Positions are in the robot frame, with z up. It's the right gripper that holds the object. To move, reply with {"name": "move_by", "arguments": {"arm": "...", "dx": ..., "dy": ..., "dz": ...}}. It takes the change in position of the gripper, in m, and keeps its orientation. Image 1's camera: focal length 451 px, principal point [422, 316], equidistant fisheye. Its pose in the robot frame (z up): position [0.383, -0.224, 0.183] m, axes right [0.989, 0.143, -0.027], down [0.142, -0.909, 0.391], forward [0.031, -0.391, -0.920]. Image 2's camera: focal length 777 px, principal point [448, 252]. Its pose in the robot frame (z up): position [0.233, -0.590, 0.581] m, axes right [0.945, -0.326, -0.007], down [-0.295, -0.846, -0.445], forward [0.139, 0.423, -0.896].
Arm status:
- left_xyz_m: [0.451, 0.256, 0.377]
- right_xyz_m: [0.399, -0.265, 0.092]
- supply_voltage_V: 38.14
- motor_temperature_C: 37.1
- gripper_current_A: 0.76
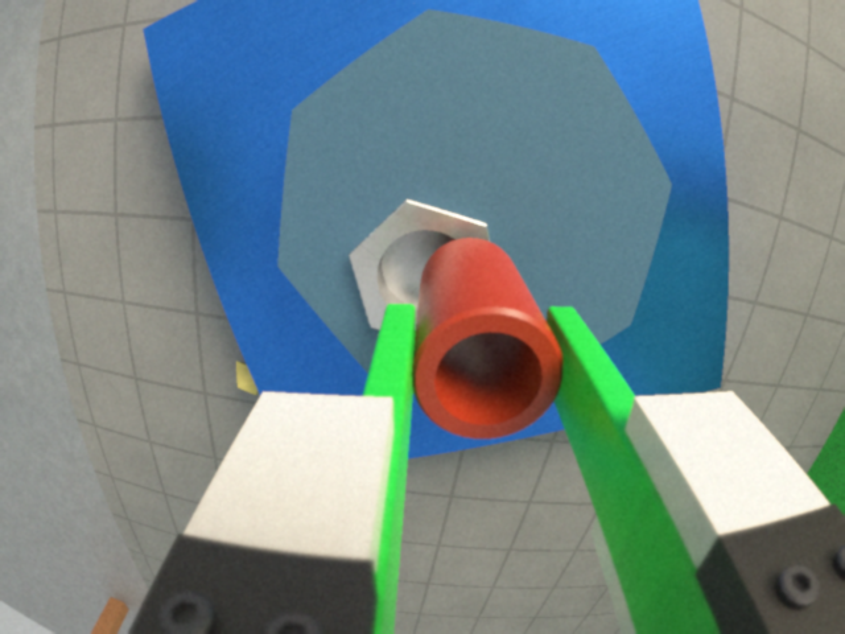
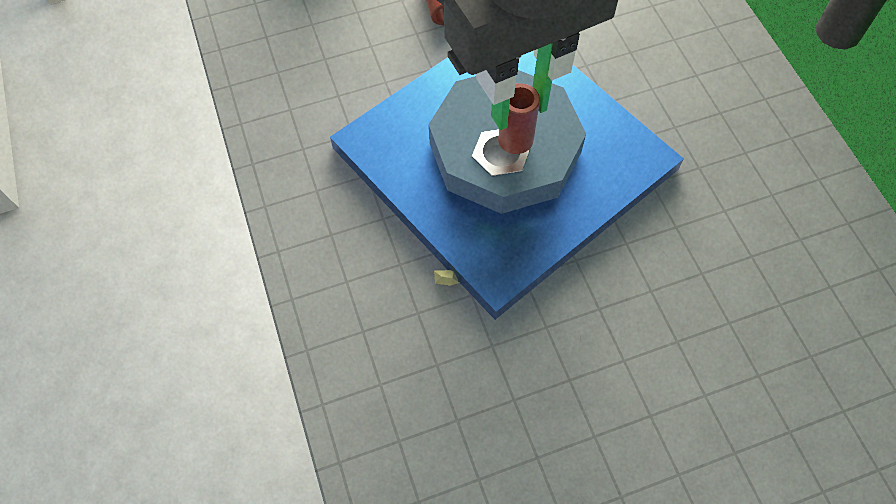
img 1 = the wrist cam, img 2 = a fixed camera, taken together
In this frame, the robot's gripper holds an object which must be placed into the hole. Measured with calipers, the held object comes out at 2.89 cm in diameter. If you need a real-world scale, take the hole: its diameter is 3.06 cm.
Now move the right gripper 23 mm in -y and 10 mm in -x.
{"name": "move_by", "arguments": {"arm": "right", "dx": -0.010, "dy": -0.023, "dz": 0.000}}
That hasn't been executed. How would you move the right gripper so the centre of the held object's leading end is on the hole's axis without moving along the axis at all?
{"name": "move_by", "arguments": {"arm": "right", "dx": -0.013, "dy": -0.002, "dz": 0.000}}
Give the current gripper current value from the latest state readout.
0.76 A
